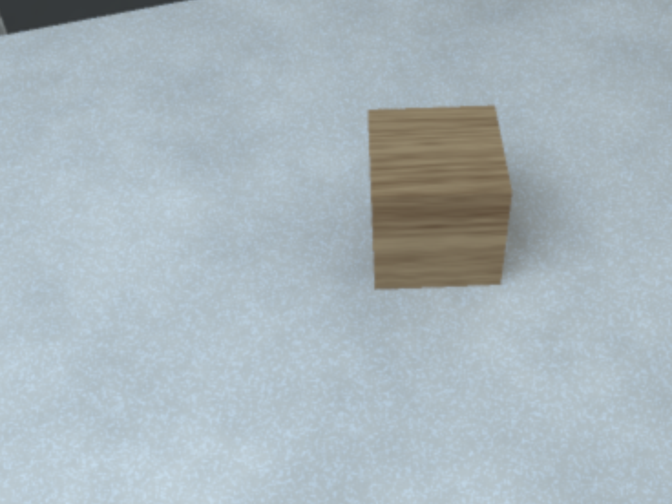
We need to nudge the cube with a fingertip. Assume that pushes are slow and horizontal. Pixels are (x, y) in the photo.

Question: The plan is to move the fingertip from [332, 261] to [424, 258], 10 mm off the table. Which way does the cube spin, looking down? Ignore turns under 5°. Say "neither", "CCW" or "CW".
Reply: CCW
